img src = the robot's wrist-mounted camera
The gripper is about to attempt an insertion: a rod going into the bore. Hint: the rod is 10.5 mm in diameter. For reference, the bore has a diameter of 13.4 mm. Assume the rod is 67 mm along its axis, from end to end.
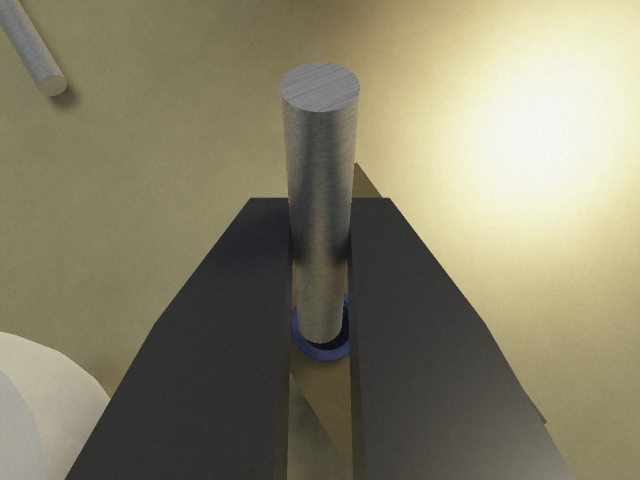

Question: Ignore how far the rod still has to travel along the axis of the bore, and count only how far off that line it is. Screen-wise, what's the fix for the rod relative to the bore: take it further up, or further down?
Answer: Take it further up on the screen.

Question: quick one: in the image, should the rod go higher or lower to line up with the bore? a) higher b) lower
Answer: a

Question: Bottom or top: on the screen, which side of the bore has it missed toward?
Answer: bottom

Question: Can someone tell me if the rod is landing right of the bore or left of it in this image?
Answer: It's landing left of it.

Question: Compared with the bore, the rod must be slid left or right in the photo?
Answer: Right

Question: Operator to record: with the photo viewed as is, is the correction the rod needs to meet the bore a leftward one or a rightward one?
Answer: Rightward

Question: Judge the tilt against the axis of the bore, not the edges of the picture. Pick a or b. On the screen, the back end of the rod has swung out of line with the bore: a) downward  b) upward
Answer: b
